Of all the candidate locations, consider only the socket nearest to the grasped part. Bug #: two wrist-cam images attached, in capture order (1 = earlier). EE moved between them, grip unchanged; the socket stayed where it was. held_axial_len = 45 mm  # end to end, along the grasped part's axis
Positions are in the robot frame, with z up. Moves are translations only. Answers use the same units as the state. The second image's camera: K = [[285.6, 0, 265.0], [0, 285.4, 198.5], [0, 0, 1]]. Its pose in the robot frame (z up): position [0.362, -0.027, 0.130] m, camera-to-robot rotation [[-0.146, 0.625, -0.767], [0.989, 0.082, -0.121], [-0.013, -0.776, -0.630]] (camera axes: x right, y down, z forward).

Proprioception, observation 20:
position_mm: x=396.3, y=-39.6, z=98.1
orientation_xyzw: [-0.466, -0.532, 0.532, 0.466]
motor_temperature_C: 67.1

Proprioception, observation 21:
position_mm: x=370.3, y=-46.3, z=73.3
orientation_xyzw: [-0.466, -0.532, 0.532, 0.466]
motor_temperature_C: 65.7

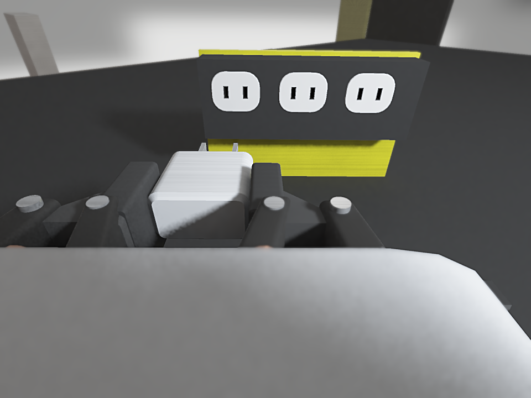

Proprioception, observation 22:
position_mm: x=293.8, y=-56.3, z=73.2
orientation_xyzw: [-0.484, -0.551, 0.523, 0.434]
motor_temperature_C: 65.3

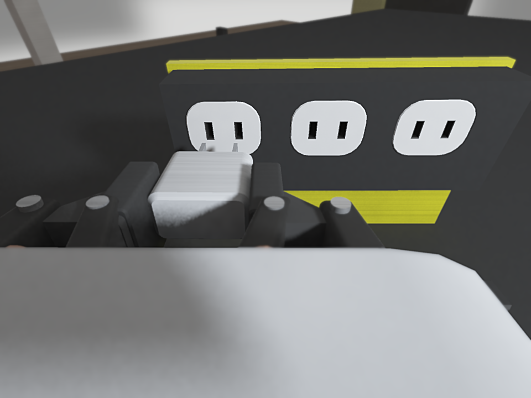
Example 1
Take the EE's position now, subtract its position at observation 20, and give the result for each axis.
x=-102.5, y=-16.7, z=-24.9

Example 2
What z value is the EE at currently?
73.2
